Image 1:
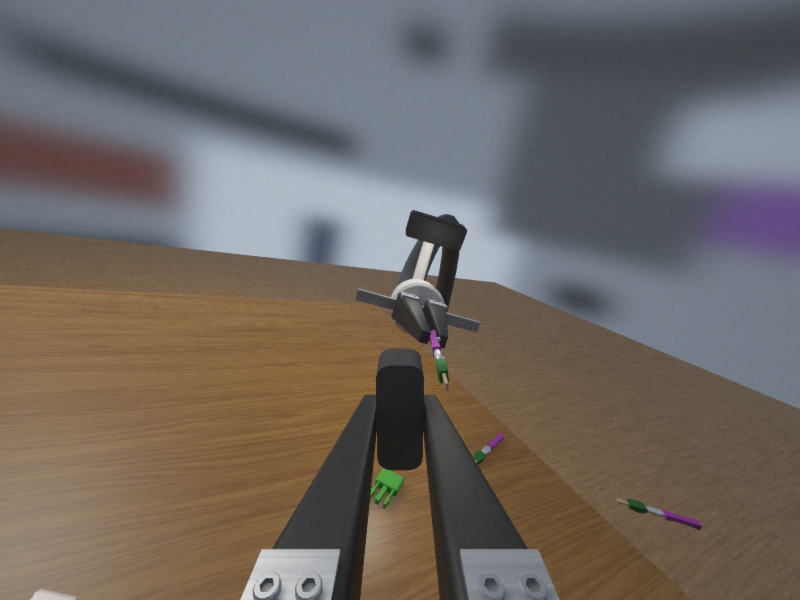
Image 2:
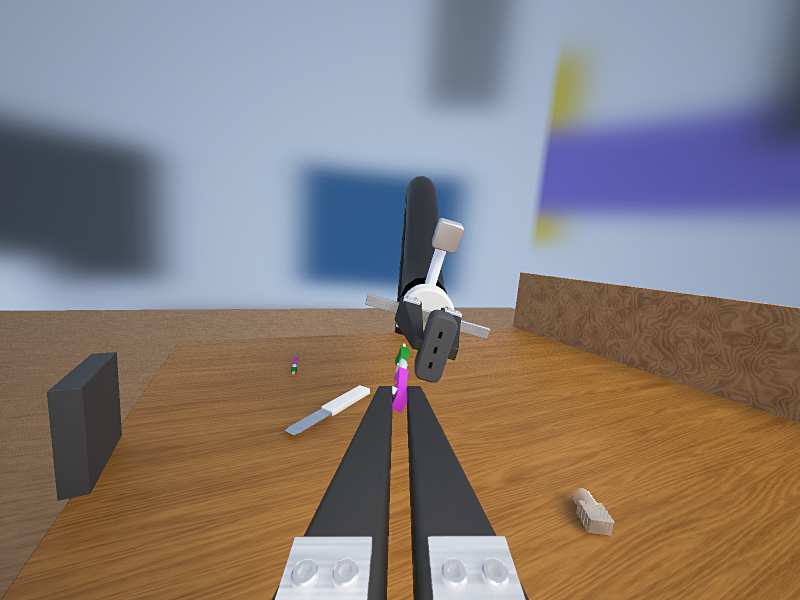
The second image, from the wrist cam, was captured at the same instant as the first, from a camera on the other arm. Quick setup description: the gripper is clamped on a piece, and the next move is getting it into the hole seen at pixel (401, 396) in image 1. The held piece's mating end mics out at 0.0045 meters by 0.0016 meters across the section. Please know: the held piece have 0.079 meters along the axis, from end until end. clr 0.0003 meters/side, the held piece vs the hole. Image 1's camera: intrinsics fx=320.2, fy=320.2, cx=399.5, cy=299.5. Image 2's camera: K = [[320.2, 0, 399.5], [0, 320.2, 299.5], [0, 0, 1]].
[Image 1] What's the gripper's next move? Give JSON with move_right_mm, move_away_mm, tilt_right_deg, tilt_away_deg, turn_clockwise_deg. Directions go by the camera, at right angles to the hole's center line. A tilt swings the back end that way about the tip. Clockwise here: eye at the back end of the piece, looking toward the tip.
{"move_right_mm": -23.8, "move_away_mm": -3.9, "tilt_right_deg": 0, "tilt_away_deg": 0, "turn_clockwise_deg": -8}
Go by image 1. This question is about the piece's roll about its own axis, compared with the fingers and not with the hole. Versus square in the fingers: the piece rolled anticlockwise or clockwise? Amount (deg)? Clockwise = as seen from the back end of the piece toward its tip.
Hard to tell from this view: somewhere between 40 degrees clockwise and 11 degrees clockwise. A closer look or another angle would help.
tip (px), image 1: (446, 387)
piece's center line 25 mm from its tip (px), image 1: (441, 366)
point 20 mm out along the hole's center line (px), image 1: (400, 377)
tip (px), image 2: (403, 346)
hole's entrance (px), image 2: (435, 350)
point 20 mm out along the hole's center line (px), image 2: (437, 360)
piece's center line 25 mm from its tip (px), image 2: (402, 359)
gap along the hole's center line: 9.7 mm
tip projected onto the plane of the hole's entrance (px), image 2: (403, 342)
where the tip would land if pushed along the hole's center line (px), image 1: (449, 396)
